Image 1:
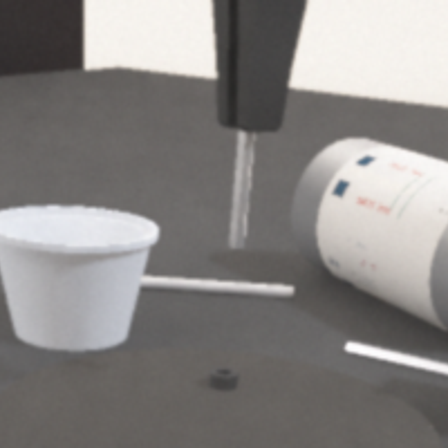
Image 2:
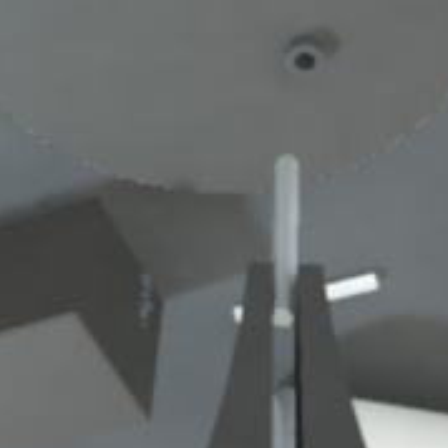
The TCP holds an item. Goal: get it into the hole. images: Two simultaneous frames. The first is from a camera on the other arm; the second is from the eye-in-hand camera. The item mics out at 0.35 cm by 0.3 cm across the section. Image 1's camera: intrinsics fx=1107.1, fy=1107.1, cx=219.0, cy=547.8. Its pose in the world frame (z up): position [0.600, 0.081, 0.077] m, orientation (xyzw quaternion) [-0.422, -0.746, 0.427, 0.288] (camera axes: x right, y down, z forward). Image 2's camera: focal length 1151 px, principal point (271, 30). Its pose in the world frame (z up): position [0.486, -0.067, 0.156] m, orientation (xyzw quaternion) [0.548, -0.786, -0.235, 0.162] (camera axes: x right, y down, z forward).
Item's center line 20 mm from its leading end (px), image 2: (284, 255)
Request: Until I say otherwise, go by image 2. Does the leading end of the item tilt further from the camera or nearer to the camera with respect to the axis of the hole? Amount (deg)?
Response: 0°
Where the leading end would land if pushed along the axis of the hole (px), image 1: (226, 377)
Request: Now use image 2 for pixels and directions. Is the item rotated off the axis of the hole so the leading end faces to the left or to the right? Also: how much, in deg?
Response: 1° right
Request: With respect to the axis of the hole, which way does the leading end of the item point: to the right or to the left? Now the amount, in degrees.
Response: 1° right
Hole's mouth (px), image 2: (305, 61)
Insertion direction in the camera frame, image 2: [0.00, -0.55, 0.84]
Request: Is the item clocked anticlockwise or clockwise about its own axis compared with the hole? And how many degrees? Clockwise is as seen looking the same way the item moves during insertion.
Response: Hard to tell from this view: somewhere between 50° clockwise and 14° clockwise. I'd look again from closer, or from another side.
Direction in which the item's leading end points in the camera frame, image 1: [-0.08, 0.87, 0.49]
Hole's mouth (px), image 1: (224, 372)
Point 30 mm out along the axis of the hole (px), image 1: (233, 243)
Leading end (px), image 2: (287, 162)
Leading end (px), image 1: (236, 248)
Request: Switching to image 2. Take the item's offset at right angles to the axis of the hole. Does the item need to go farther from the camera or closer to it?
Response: Farther from the camera, by 2 mm.
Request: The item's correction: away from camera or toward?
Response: Away from the camera.
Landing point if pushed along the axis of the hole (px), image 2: (285, 51)
